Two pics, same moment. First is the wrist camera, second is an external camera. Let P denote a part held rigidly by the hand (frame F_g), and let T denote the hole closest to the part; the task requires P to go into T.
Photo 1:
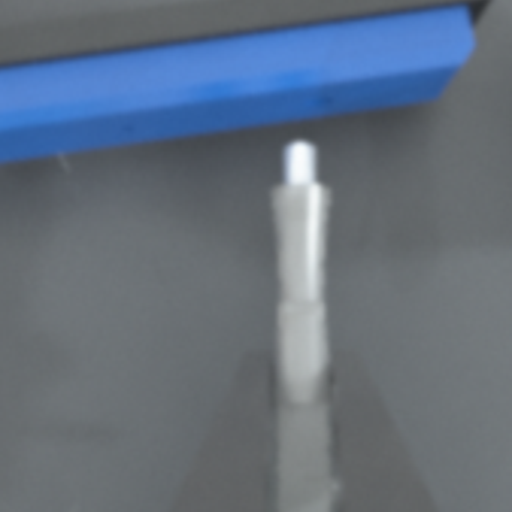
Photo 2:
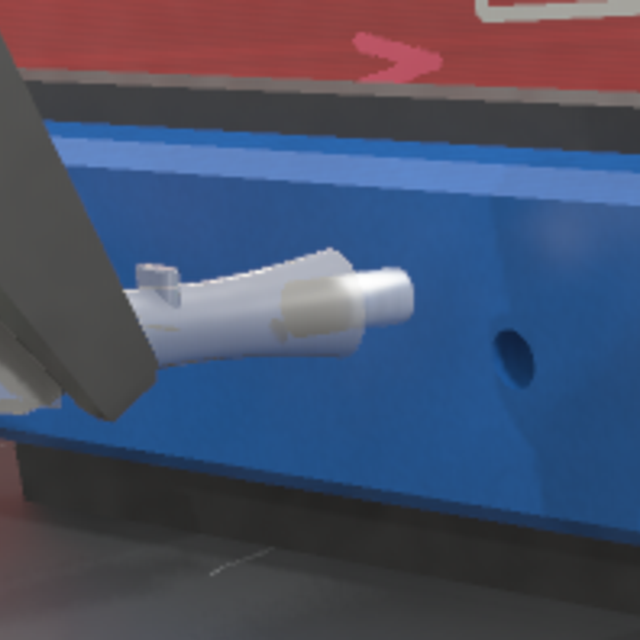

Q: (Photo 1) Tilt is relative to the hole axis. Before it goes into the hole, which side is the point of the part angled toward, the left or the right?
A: It's angled toward the right.

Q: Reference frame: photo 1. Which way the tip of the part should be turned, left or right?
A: It should be turned to the left.

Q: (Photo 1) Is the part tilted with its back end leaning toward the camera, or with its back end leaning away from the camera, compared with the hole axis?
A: toward

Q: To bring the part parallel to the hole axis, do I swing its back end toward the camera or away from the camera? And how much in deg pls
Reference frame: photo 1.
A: away, 6°

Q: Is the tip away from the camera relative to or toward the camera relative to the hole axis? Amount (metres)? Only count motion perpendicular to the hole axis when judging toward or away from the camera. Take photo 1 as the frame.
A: toward, 0.006 m

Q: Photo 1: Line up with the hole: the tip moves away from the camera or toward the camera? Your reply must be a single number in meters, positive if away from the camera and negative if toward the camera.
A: +0.006
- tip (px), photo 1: (299, 147)
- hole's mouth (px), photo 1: (318, 101)
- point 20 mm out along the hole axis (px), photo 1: (344, 274)
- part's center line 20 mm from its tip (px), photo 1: (301, 338)
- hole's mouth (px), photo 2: (513, 359)
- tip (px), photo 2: (400, 295)
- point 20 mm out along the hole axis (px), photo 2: (275, 436)
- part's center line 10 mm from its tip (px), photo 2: (265, 313)
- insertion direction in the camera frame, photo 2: [0.72, -0.34, 0.60]
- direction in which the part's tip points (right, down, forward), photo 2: [0.82, -0.21, 0.54]
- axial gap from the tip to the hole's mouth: 0.006 m
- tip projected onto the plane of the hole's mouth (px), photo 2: (468, 274)
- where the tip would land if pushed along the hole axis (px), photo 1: (292, 97)

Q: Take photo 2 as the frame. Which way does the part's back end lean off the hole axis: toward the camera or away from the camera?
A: away

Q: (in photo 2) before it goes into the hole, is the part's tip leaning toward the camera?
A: yes

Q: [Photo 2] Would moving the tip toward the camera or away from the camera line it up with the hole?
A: toward

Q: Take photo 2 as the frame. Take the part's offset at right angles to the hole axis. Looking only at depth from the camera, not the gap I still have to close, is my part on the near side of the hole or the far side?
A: It's on the far side.
